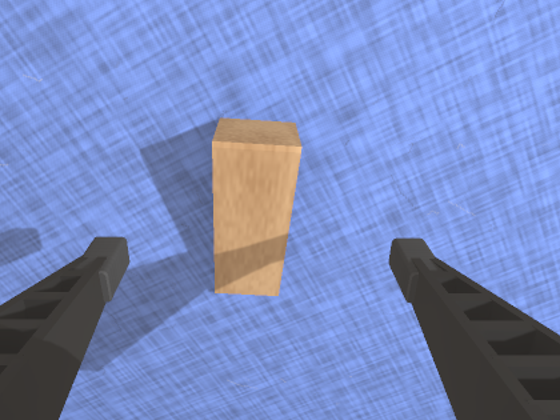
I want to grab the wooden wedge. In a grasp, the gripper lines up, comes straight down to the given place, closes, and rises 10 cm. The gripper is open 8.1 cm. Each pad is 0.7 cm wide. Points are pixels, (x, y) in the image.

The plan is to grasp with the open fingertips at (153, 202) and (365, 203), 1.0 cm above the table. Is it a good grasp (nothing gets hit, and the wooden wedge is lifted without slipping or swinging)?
Yes
